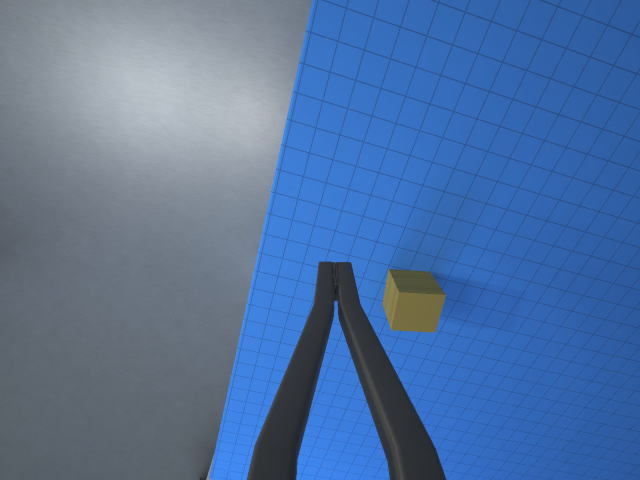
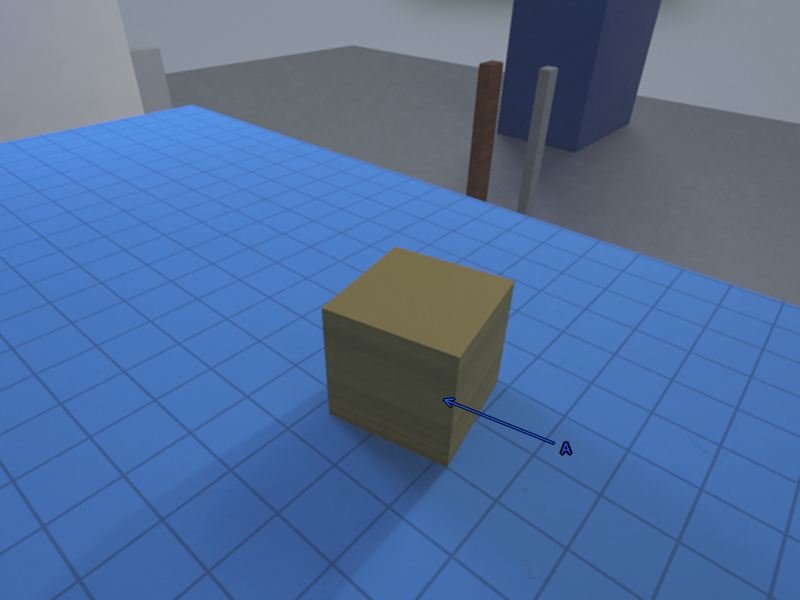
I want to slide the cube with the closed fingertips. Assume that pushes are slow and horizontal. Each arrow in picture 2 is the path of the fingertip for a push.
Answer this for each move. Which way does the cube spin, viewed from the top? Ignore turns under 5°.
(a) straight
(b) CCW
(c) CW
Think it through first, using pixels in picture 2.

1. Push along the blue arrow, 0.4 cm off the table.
Center of mass: (419, 349)
Path: (553, 443) to (444, 399)
The line of the push goes through the center of mass.
That leaves almost no lever to turn it.
Answer: a
